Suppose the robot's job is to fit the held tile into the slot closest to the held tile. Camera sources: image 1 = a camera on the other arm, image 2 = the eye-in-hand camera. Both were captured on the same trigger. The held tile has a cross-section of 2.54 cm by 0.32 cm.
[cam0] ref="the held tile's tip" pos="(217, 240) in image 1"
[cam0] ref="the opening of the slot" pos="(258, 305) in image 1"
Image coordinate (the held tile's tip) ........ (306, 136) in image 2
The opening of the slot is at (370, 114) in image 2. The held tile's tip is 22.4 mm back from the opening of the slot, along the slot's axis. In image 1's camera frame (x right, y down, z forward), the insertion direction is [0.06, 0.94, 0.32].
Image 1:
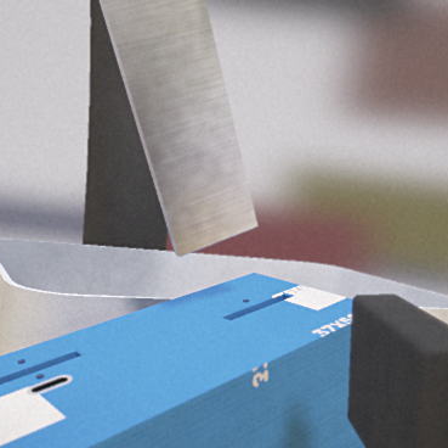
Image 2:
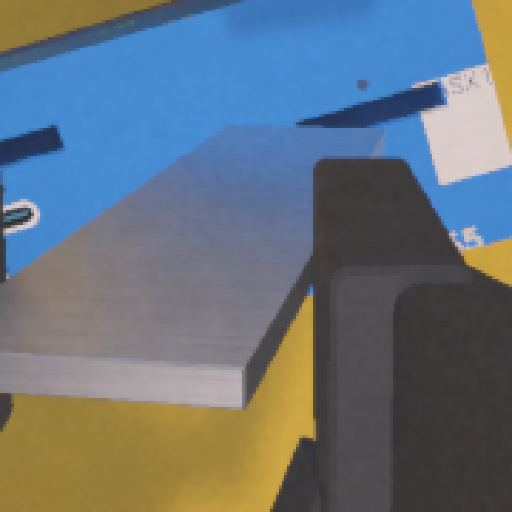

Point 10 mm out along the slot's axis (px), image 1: (256, 274)
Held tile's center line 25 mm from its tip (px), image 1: (194, 154)
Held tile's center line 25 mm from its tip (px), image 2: (275, 168)
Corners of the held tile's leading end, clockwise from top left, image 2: (228, 124), (385, 128), (385, 149), (228, 144)
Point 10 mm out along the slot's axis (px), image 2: (375, 123)
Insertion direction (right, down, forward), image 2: [-0.03, -0.19, 0.98]
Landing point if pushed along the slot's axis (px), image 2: (302, 113)
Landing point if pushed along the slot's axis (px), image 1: (222, 313)
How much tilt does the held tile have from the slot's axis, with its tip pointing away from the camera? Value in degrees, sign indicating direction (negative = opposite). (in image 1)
4.8
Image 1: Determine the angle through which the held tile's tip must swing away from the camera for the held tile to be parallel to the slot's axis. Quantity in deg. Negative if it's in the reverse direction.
-4.8
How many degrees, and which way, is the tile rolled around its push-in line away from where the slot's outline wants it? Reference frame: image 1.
16.1° clockwise.
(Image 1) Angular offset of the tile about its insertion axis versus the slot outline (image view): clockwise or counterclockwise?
clockwise
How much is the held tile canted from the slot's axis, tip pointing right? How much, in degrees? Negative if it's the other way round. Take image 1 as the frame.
10.4
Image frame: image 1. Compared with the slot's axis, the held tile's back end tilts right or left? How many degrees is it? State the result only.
10.4° left
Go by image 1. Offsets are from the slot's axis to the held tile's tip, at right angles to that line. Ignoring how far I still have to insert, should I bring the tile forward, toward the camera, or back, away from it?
I should bring it back.
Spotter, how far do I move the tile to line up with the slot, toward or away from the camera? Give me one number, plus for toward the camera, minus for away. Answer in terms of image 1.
-5.0 mm
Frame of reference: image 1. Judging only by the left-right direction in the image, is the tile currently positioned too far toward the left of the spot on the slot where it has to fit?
Yes
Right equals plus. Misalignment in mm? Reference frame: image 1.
-11.1 mm
